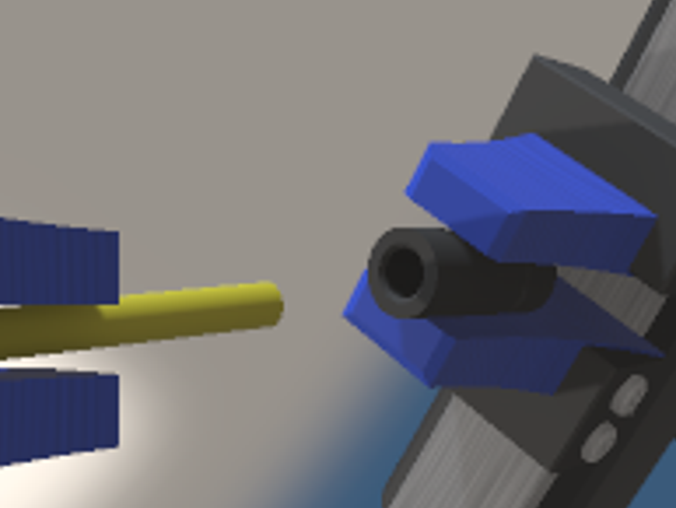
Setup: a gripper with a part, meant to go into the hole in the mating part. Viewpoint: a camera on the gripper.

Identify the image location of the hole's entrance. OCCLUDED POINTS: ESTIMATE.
(401, 273)

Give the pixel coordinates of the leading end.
(268, 304)

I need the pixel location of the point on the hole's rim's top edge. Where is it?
(400, 247)

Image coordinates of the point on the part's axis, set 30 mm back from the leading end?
(17, 332)

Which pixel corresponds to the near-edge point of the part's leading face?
(283, 304)

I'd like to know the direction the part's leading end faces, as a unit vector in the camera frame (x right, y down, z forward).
[0.75, -0.10, 0.65]

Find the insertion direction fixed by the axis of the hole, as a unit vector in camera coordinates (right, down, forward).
[0.71, -0.04, 0.71]

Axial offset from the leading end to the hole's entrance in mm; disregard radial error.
9.9 mm

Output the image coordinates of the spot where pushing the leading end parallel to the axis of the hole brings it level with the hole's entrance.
(332, 302)

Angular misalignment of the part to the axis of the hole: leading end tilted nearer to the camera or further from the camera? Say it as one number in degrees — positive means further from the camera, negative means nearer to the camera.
-4

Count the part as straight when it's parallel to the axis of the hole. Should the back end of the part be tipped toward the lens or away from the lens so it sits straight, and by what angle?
Toward the lens, 4°

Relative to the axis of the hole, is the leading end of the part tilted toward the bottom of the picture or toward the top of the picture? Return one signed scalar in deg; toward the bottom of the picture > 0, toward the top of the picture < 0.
-3

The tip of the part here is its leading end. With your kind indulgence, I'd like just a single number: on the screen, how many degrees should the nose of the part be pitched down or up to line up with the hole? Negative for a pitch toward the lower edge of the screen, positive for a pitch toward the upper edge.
-3°

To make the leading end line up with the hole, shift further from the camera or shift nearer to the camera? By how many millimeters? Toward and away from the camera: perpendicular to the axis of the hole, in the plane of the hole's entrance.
nearer, 10.2 mm

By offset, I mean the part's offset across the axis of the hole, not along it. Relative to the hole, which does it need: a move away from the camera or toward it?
toward

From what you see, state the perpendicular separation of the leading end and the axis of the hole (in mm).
10.6 mm

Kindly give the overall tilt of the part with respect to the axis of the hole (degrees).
5°
